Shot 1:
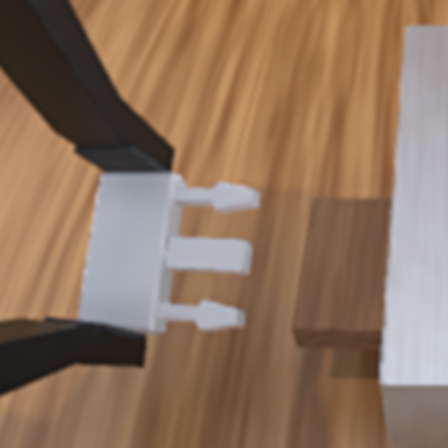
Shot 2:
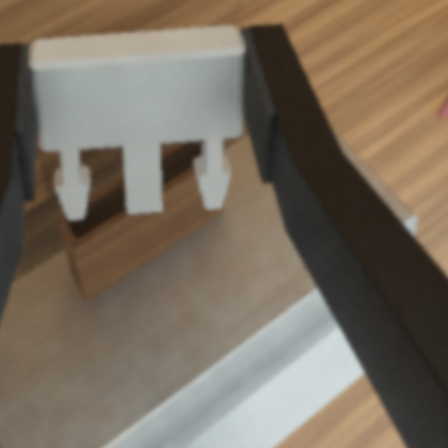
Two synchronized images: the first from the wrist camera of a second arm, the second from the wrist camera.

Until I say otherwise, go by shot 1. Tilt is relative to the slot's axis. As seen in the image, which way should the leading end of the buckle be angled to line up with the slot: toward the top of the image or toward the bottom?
top

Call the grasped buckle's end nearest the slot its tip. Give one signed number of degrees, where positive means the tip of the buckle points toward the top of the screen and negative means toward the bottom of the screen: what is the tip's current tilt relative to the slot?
-2

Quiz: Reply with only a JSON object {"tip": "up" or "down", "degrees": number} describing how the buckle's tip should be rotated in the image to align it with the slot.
{"tip": "up", "degrees": 2}

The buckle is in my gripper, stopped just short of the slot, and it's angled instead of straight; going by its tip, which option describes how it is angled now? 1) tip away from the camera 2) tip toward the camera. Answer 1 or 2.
2

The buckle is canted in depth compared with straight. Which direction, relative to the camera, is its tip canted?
Toward the camera

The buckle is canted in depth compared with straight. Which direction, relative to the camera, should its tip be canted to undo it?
Away from the camera

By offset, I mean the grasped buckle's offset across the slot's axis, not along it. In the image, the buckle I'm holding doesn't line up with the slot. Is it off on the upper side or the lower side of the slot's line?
upper

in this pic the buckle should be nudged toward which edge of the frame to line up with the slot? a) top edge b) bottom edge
b

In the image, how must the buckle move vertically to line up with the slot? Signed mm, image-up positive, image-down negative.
-2.7 mm

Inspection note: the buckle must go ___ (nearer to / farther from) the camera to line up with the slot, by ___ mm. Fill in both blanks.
Farther from, 10.9 mm

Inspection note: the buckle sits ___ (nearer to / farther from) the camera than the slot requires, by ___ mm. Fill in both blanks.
Nearer to, 10.9 mm
